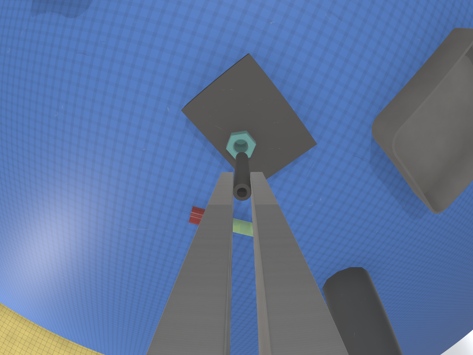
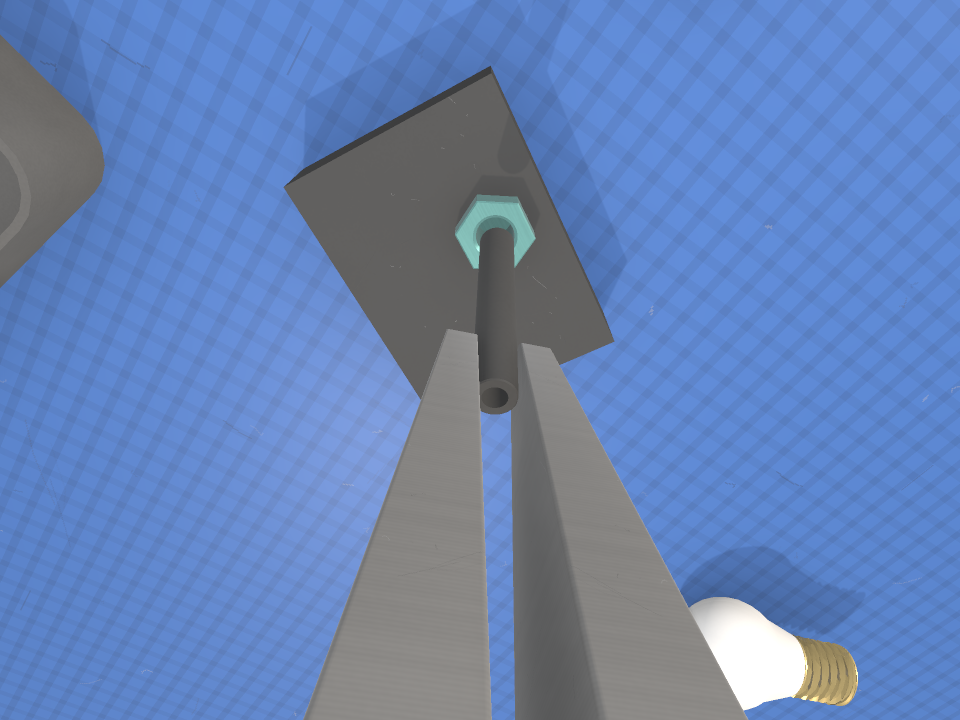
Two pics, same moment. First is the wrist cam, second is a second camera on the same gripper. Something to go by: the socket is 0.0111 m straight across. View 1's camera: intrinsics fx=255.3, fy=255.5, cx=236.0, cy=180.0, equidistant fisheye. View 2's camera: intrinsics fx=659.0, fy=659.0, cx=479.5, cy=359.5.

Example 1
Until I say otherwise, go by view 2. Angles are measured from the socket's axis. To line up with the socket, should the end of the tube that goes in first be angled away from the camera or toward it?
away
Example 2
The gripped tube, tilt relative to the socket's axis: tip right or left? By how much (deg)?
1.7° right
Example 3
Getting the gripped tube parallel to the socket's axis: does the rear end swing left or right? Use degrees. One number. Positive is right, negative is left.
1.7
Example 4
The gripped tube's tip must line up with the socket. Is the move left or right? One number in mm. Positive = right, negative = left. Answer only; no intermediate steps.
-0.4
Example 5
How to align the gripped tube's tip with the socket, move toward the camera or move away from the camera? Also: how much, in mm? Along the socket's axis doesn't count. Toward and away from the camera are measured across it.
3.0 mm away
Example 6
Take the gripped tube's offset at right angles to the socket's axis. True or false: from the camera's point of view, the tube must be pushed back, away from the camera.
True
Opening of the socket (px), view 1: (241, 146)
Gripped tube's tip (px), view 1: (241, 158)
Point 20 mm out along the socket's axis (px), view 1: (241, 157)
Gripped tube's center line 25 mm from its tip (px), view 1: (241, 168)
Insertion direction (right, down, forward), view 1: [0.01, -0.48, 0.88]
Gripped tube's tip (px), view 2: (496, 243)
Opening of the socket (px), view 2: (495, 237)
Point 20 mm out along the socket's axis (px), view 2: (496, 261)
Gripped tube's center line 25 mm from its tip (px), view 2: (496, 292)
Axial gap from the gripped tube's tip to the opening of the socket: 14.4 mm
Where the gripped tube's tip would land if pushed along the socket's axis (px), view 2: (496, 226)
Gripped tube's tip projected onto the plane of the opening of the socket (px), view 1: (241, 150)
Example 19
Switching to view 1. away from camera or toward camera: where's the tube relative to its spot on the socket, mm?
away from camera, 3.0 mm
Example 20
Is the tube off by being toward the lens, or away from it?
Away from the lens, 3.0 mm.
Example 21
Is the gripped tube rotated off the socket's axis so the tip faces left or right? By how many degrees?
0.3° right
